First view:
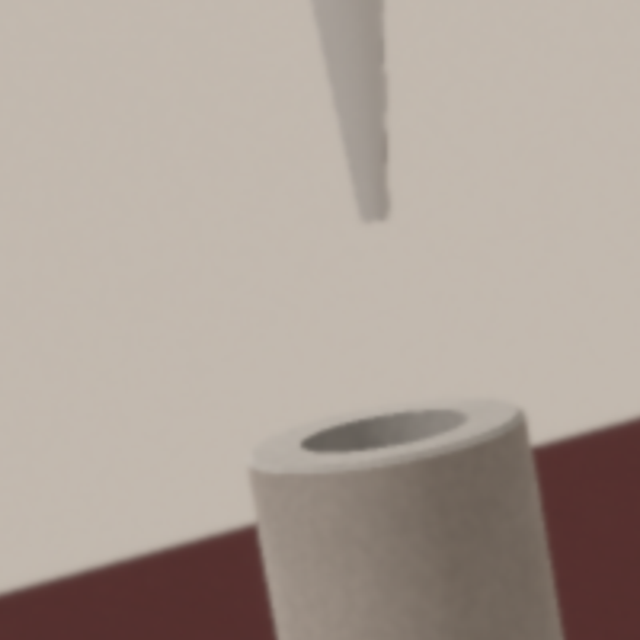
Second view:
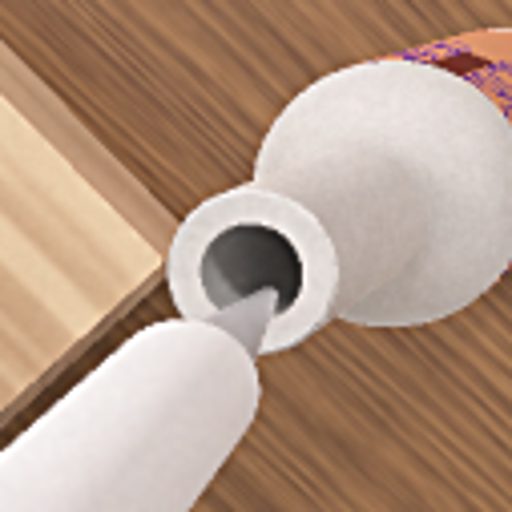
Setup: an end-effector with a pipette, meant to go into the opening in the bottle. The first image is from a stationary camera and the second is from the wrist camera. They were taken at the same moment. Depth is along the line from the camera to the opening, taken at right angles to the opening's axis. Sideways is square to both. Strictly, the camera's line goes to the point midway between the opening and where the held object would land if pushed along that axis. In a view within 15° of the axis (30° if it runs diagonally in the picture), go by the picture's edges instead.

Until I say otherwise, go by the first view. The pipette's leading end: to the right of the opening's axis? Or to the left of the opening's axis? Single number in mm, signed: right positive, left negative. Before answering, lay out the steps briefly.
Tip at (374, 220), opening at (384, 431)
Gap along the axis ≈ 11.6 mm
Pushed straight in, it lands at (407, 410)
Its miss has a component of 26.3 px right
Scale that way ≈ 16.79 px/mm
Offset = 26.3 / 16.79 = 1.6 mm
=> 1.6

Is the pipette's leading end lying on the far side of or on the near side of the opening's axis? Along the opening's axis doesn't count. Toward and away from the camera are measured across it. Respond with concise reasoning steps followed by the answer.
The first view: tip at (374, 220), opening at (384, 431)
The second view: tip at (268, 296), opening at (251, 273)
Let g be the gap along the axis, d the offset away from the first view's camera, and s the offset to the right in the first view
s ≈ 1.6 mm
In the first view it looks 12.3 mm out along the axis: 0.98 g + 0.19 d = 12.3
In the second view it looks -0.2 mm out along the axis: 0.37 g - 0.91 d + 0.2 s = -0.2
Solving: g = 11.5 mm, d = 5.3 mm
=> Far side

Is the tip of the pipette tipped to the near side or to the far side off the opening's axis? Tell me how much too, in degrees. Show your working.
Tip at (374, 220)
10 mm back along its center line: (353, 51)
If it were straight, that would be at (346, 53)
The difference has a component of 2.6 px to the far side
At about 1.94 px/mm, that's 2.6 / 1.94 = 1.3 mm
Its back end leans asin(1.3 / 10) = 7° that way, so its tip points to the near side
=> 7 degrees to the near side
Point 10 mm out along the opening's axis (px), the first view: (355, 264)
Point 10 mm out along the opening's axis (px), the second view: (215, 293)
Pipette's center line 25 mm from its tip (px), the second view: (211, 359)
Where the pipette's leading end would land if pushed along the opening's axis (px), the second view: (307, 272)

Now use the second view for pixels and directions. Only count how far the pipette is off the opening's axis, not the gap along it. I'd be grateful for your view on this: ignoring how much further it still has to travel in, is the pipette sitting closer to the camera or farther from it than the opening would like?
closer

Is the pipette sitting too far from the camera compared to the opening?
No
